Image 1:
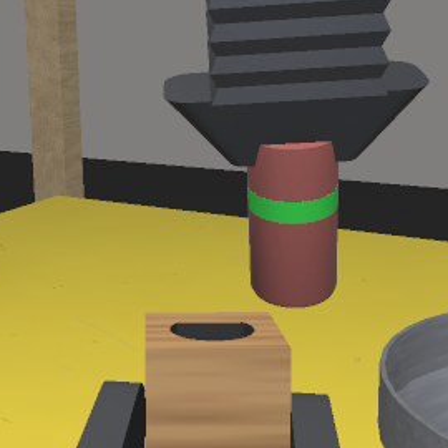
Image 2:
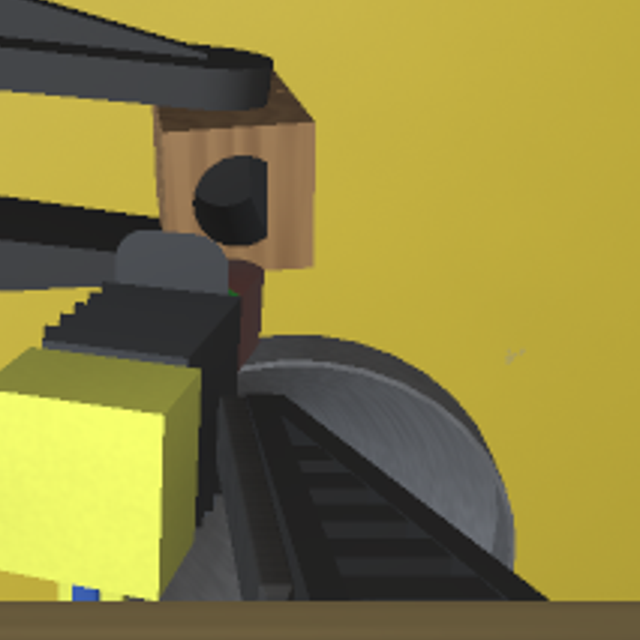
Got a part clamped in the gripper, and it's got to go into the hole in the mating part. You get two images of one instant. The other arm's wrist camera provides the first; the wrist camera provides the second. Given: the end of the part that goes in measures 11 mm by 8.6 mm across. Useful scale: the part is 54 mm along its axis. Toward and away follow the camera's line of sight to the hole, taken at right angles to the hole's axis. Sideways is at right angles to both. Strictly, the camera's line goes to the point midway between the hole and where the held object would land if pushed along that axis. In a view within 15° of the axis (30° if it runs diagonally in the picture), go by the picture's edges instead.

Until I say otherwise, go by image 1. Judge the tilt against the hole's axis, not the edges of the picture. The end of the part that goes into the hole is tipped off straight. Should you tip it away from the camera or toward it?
toward
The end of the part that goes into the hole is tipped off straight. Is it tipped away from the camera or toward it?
away
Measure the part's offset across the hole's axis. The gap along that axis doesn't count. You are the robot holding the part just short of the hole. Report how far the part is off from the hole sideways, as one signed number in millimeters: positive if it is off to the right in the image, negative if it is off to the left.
+10.5 mm
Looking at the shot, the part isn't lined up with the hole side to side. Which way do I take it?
Left
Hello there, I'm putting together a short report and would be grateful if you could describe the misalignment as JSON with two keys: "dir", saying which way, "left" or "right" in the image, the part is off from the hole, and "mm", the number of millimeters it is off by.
{"dir": "right", "mm": 10.5}
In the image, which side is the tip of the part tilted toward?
Right
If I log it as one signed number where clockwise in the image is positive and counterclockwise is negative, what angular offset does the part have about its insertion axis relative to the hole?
4°
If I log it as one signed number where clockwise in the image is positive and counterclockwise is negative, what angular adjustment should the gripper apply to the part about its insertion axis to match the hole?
-4°
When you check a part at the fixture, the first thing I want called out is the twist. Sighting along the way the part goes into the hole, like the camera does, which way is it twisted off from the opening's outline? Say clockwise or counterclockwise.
clockwise
